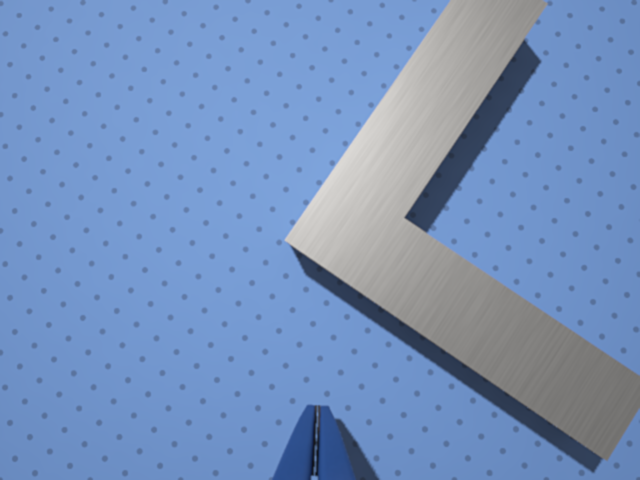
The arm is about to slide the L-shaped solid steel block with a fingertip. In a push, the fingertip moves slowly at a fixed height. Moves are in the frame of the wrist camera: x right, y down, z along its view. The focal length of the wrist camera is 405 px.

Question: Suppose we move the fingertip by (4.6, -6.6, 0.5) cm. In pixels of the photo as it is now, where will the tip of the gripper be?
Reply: (460, 203)

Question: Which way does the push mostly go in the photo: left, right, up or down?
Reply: up

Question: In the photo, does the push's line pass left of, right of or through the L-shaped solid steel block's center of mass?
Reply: Through it

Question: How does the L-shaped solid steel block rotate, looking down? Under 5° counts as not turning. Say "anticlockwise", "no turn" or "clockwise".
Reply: no turn
